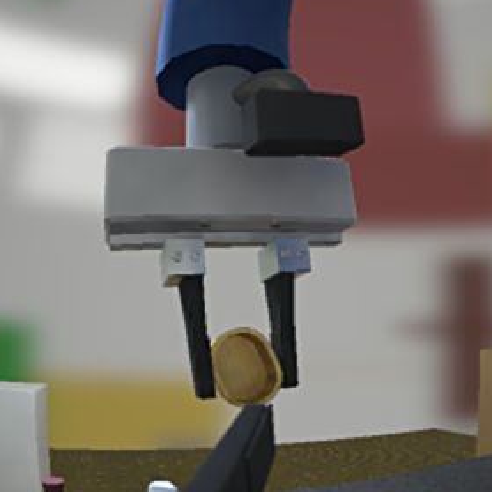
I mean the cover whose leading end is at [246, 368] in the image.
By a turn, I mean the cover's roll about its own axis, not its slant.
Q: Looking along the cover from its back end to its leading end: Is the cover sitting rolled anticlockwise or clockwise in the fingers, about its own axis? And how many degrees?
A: clockwise, 19°
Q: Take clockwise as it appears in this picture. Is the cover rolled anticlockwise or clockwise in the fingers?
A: anticlockwise
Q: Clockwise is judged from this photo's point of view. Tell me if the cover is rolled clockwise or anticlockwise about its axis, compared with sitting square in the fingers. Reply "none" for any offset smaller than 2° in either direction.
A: anticlockwise
